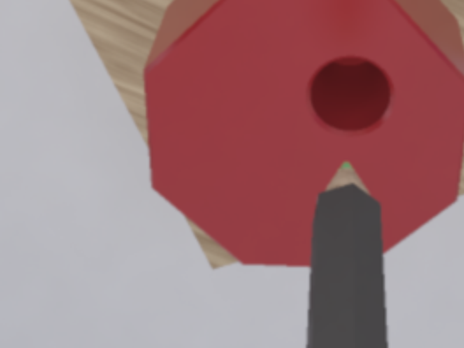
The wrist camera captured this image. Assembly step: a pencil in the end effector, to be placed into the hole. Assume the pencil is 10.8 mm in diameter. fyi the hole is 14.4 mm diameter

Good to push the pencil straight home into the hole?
Yes. It's lined up and straight, so guide it straight in.
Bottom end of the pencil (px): (346, 165)
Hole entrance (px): (350, 97)
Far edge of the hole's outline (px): (350, 133)
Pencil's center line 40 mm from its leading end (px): (346, 321)
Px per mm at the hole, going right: 5.6
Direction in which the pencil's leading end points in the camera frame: [0.00, -0.58, 0.82]
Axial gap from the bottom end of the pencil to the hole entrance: 23 mm
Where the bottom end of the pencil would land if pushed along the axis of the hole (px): (346, 99)
